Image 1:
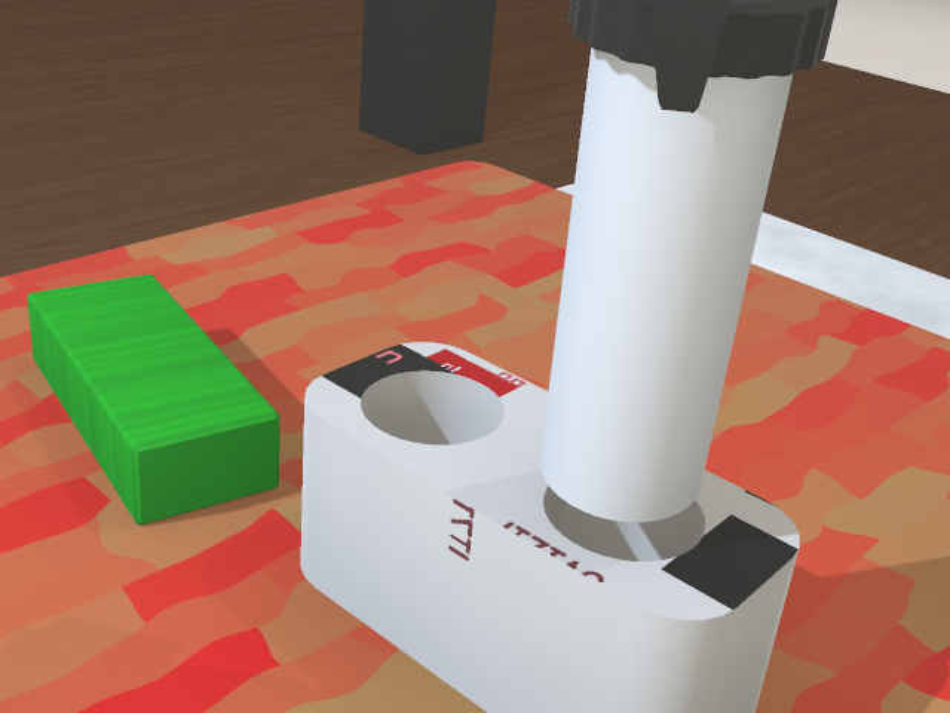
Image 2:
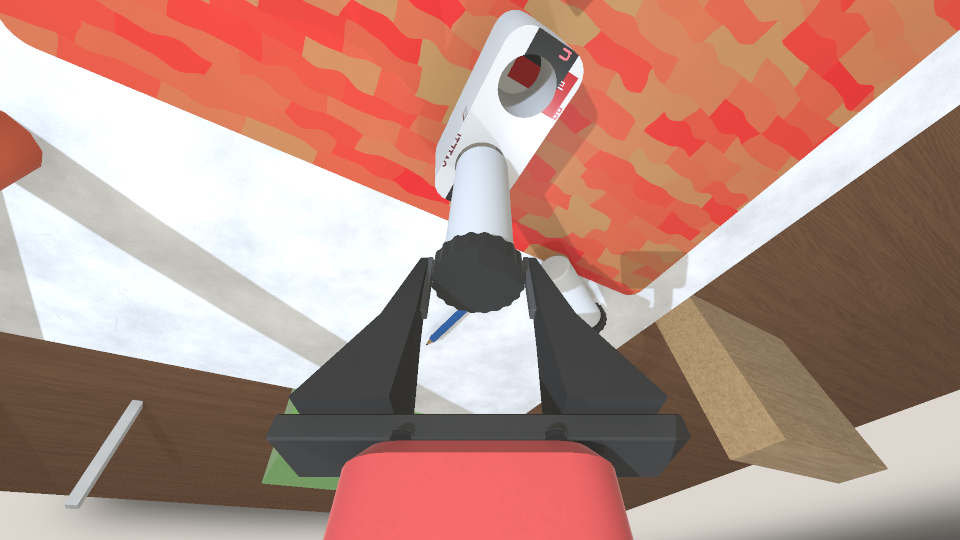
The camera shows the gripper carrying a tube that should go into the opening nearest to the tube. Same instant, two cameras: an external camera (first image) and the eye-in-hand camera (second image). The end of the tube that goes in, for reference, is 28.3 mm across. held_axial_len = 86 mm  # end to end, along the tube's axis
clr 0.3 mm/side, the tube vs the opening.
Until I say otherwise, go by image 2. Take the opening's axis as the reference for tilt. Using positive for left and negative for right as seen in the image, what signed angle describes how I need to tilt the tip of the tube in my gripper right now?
5°

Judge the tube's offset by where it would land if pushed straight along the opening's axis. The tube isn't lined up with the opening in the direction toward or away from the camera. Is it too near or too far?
Too near
